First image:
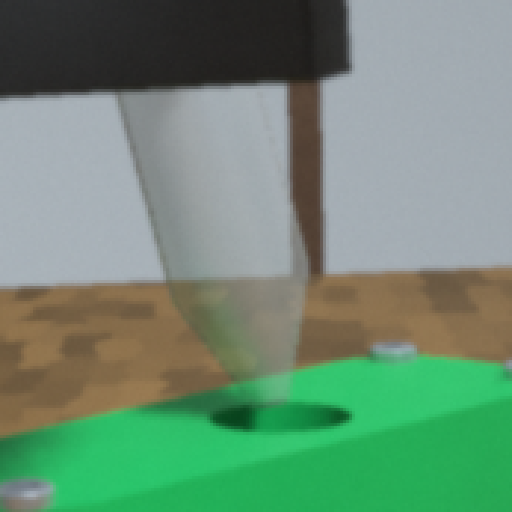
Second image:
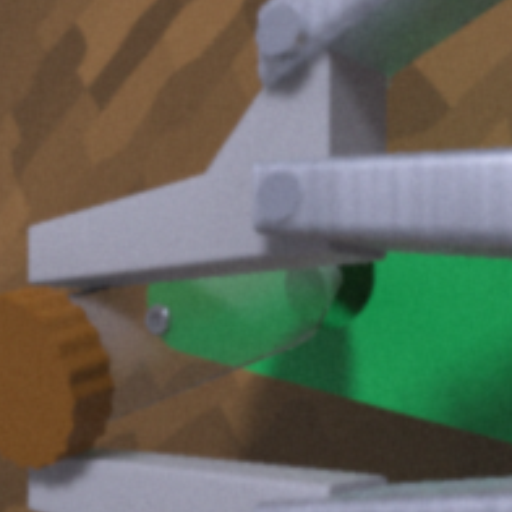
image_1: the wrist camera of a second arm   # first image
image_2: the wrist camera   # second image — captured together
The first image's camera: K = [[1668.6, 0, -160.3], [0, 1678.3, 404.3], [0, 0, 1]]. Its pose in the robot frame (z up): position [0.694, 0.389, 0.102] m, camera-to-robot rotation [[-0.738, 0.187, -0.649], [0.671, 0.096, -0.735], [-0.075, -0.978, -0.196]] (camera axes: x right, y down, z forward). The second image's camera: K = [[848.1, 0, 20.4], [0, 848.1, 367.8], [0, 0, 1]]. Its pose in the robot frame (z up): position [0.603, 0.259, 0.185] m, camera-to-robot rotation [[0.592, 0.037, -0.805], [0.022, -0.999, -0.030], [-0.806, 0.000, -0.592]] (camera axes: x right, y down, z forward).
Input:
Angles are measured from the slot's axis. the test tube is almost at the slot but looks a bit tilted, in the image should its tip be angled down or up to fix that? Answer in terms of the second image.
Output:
its tip should be angled down.
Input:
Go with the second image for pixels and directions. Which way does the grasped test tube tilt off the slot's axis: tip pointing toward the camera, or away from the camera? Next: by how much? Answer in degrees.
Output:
4 degrees away
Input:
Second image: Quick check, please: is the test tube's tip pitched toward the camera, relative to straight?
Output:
No
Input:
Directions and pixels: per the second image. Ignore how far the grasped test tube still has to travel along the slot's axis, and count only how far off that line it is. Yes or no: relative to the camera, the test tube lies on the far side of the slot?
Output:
No
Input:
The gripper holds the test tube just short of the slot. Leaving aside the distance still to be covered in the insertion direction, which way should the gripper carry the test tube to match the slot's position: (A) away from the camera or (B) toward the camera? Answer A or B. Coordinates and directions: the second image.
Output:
A
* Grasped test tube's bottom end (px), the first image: x=271, y=403
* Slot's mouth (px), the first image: x=280, y=416
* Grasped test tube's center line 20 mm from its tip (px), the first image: x=230, y=249
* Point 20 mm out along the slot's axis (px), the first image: x=276, y=258
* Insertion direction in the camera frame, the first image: [0.08, 0.98, 0.20]
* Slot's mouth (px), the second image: x=327, y=278
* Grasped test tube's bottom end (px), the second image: x=330, y=276
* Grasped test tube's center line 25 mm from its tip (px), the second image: x=241, y=306
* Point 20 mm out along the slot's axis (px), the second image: x=253, y=270
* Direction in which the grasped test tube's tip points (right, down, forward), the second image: [0.76, -0.25, 0.60]
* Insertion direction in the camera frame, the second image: [0.81, 0.00, 0.59]
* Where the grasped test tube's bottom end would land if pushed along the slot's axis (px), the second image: x=337, y=277
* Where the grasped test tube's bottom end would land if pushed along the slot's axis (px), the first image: x=271, y=419
